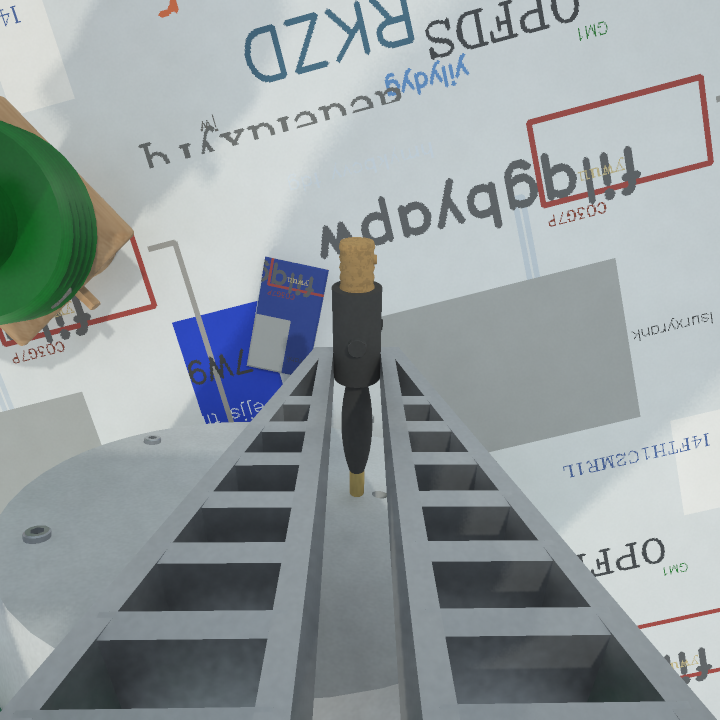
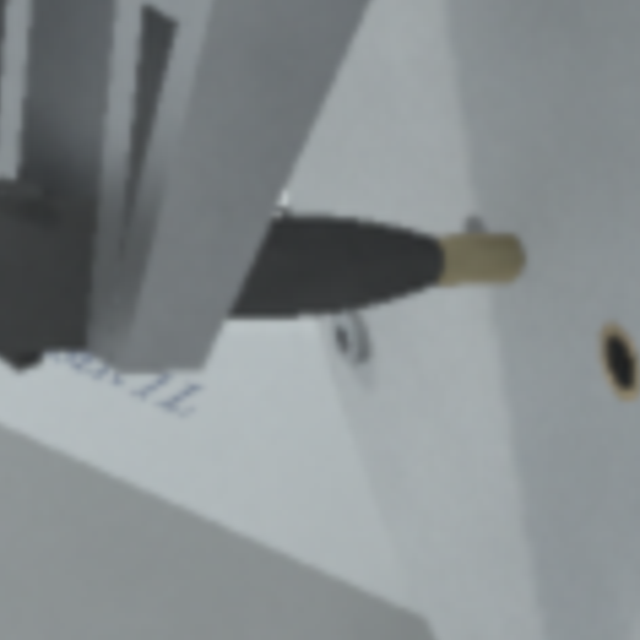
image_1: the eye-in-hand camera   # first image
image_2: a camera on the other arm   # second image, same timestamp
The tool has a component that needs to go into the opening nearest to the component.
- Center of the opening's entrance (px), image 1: [379, 494]
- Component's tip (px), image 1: [356, 492]
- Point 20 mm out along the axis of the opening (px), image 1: [389, 420]
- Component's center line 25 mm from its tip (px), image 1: [356, 409]
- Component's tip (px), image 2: [509, 258]
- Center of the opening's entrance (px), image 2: [477, 241]
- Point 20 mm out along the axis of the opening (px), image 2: [239, 311]
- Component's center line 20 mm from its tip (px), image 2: [289, 266]
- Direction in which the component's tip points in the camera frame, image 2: [0.80, -0.11, 0.58]
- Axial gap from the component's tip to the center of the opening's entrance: 1 mm
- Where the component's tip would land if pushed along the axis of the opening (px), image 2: [518, 255]
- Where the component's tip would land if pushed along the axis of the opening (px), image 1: [356, 494]
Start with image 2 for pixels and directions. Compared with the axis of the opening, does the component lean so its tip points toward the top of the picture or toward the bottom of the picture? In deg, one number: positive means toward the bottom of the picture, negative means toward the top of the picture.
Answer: 11.0
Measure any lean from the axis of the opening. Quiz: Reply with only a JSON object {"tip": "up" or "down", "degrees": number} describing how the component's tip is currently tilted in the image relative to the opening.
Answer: {"tip": "down", "degrees": 11.0}
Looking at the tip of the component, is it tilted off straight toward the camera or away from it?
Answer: Away
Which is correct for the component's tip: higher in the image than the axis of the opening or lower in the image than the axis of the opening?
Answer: Lower
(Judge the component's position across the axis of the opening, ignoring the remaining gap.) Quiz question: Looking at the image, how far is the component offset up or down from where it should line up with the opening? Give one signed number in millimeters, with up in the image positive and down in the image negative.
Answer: -2 mm
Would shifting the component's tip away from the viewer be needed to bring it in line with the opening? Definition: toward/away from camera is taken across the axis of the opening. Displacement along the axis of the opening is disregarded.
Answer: Yes
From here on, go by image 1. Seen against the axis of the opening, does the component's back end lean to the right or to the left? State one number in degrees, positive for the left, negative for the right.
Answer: 4.9
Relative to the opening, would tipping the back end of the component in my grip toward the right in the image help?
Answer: Yes
